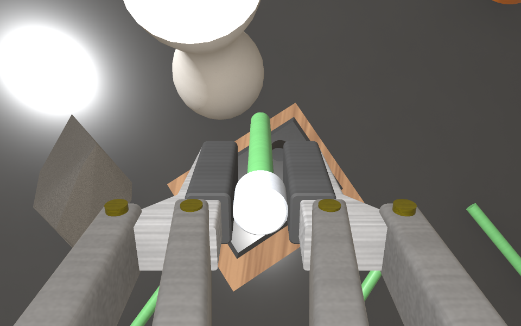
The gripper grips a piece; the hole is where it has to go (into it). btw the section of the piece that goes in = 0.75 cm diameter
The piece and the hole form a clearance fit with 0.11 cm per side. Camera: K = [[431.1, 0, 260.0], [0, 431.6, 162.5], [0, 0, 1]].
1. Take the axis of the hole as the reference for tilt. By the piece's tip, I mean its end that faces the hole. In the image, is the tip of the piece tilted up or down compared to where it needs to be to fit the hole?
up
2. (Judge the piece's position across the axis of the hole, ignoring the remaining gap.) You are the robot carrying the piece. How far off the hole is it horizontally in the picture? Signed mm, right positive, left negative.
-9 mm
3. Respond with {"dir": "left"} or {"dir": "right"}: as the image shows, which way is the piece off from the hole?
{"dir": "left"}
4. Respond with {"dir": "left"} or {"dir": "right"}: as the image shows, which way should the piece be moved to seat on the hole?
{"dir": "right"}
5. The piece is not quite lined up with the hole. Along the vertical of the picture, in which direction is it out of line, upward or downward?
Upward
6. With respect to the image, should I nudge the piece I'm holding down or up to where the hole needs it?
down
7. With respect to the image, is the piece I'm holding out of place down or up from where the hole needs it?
up
